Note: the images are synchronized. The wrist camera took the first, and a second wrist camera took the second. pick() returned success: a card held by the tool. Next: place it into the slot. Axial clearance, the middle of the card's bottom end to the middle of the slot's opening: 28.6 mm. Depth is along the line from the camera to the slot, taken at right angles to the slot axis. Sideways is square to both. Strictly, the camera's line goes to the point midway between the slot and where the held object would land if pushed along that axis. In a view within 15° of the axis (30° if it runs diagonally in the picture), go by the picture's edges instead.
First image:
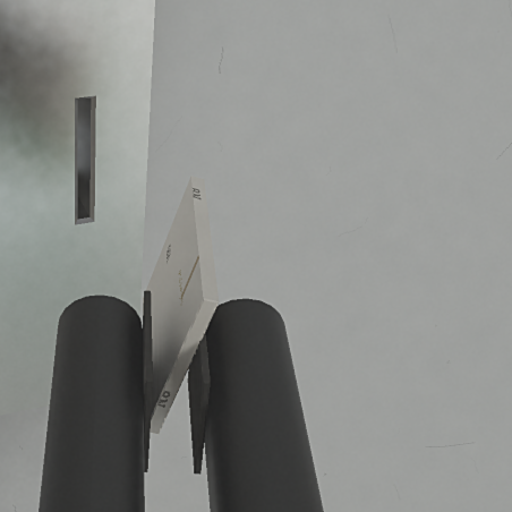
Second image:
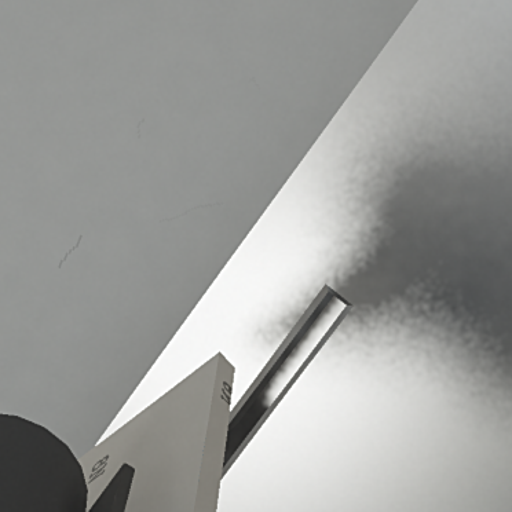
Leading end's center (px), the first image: (172, 240)
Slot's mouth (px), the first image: (85, 162)
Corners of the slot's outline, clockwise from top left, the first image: (78, 101), (92, 99), (91, 219), (78, 221)
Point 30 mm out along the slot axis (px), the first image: (139, 253)
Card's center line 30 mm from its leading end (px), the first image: (179, 361)
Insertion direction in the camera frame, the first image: [-0.29, -0.58, 0.76]
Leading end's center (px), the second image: (124, 437)
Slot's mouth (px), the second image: (272, 383)
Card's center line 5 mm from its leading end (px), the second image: (115, 469)
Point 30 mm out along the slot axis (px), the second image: (171, 484)
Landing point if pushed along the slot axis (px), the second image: (229, 352)
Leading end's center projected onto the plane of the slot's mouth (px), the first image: (116, 156)

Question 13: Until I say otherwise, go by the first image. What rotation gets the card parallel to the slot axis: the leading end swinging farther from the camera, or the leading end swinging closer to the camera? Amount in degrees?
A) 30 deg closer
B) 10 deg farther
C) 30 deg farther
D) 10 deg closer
D

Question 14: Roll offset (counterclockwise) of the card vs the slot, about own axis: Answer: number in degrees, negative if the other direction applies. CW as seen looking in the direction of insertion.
-16

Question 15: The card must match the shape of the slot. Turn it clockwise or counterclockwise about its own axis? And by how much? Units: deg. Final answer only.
Counterclockwise, 16 deg

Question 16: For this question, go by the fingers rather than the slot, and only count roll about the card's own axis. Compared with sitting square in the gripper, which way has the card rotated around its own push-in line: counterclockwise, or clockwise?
It has rotated clockwise, by 16 degrees.
